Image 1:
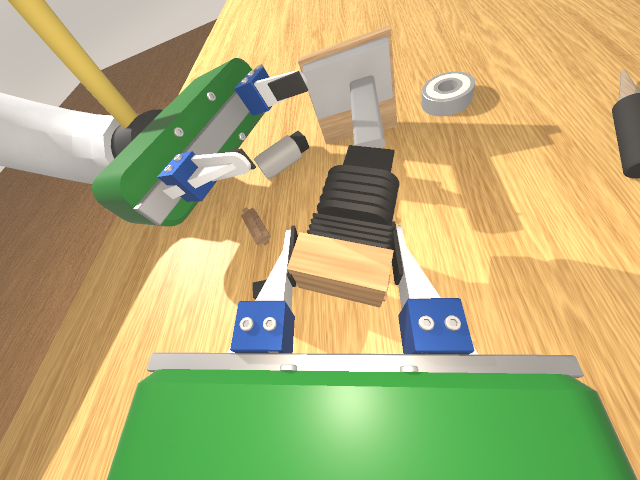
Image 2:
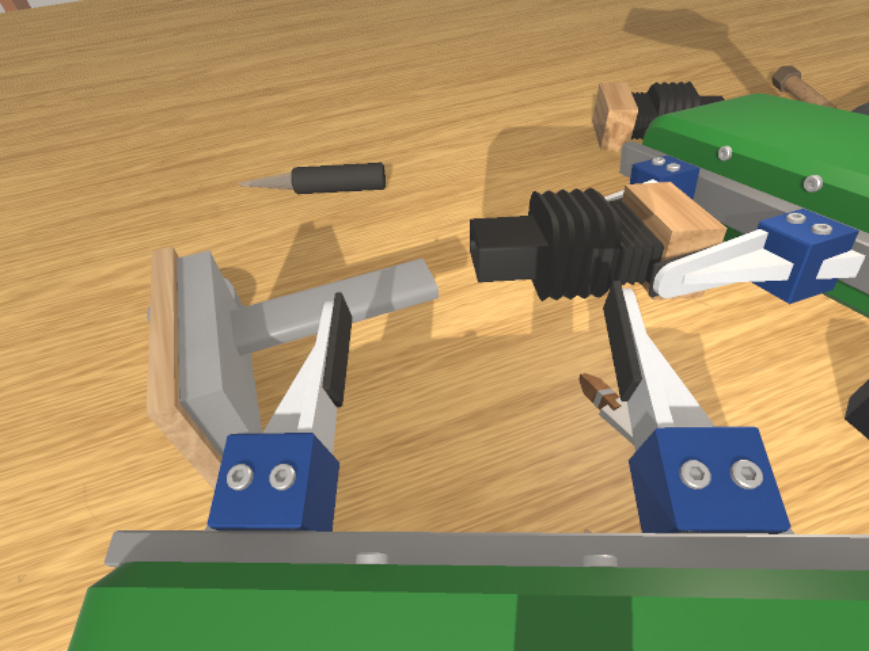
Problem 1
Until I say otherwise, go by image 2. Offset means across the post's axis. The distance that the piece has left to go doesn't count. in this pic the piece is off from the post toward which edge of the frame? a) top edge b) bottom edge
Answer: a
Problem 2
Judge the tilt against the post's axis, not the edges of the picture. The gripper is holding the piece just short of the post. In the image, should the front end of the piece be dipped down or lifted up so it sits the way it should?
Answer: down
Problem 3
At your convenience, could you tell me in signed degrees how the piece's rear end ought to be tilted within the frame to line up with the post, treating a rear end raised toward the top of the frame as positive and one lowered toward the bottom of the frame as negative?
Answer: +12°
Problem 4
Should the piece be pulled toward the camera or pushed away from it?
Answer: pushed
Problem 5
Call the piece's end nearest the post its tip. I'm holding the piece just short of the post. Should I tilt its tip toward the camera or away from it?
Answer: Toward the camera.
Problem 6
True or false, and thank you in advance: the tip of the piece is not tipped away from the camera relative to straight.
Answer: False
